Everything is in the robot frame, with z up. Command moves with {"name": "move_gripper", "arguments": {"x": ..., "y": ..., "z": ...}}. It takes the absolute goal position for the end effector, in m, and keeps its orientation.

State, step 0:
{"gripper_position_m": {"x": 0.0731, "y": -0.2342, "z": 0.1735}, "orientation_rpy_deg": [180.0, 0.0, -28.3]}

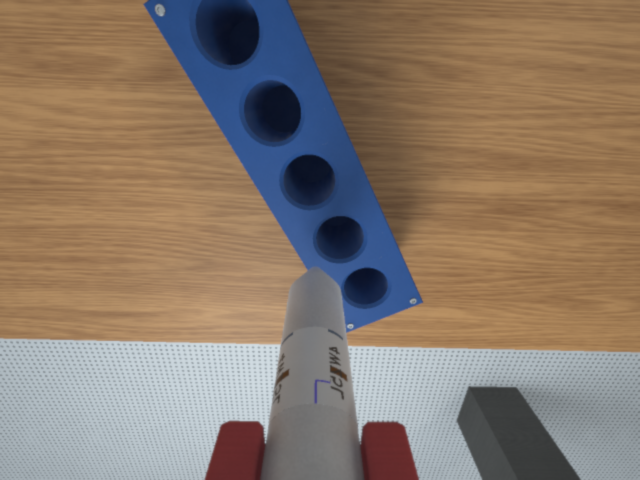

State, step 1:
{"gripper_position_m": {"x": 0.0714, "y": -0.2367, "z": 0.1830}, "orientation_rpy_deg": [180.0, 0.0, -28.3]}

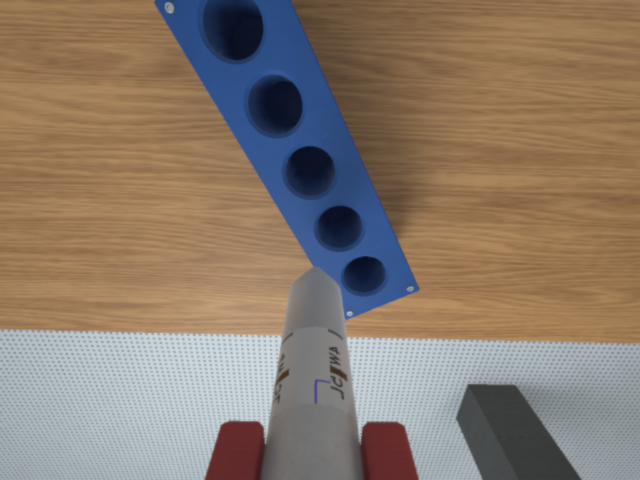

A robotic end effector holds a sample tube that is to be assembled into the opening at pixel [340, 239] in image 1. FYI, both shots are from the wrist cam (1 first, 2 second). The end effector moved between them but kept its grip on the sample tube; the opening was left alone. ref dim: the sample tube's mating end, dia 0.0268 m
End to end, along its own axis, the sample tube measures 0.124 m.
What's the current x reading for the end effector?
0.0714
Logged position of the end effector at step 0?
{"x": 0.0731, "y": -0.2342, "z": 0.1735}
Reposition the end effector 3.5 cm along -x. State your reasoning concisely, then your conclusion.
Now at {"x": 0.0714, "y": -0.2367, "z": 0.1830}
Move by {"x": -0.0350, "y": 0.0000, "z": 0.0000}
x: 0.0714 - 0.0350 = 0.0364
y: -0.2367 + 0.0000 = -0.2367
z: 0.1830 + 0.0000 = 0.1830
Answer: {"name": "move_gripper", "arguments": {"x": 0.0364, "y": -0.2367, "z": 0.1830}}
